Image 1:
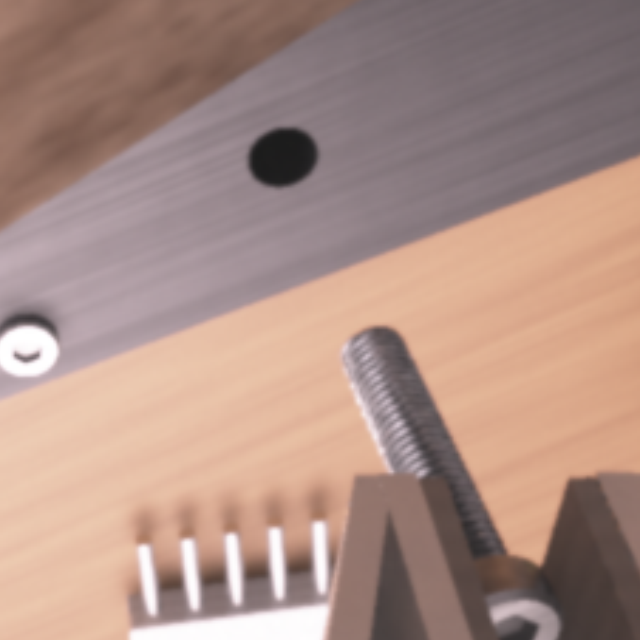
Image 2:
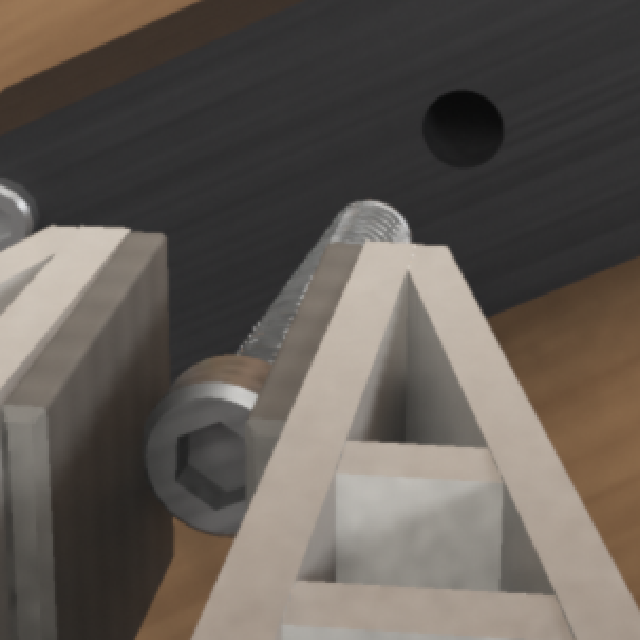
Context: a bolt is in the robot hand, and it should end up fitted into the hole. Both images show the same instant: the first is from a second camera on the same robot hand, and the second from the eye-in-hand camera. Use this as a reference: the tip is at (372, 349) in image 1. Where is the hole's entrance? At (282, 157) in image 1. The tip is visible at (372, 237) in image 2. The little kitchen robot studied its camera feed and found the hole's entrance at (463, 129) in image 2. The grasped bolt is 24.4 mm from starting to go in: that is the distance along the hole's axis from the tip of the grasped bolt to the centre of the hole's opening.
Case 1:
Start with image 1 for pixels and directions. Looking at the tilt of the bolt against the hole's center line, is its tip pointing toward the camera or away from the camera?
toward
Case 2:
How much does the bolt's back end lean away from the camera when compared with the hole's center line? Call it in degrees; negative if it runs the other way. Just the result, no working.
3
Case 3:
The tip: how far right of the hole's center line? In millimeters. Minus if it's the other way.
2.3
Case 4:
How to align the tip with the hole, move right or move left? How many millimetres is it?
2.3 mm left
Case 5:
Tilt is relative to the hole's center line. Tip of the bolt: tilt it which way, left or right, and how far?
5° to the right
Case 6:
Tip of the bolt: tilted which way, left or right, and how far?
5° to the left
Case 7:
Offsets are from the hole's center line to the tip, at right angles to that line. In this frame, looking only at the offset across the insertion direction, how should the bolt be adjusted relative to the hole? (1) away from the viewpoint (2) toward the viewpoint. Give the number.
2
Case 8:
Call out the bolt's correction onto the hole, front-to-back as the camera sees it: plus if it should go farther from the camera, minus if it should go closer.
-2.4 mm
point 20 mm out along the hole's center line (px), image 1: (324, 299)
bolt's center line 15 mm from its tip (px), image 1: (436, 489)
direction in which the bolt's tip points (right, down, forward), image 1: [-0.15, -0.62, 0.77]
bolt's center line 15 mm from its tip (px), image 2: (301, 342)
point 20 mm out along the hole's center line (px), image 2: (430, 233)
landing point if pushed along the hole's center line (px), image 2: (423, 109)
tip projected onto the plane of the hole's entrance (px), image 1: (315, 171)
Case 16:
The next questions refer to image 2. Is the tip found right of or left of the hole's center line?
left
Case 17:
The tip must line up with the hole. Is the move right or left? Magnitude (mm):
3.3 mm right
